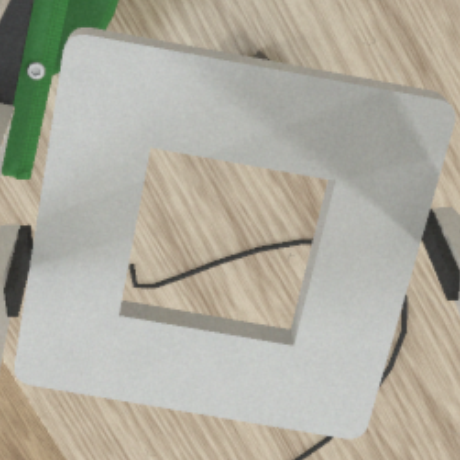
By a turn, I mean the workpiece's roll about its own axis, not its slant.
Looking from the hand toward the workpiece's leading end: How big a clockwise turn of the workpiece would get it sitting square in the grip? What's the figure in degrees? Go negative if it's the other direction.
-13.2
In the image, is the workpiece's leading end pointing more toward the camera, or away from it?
away
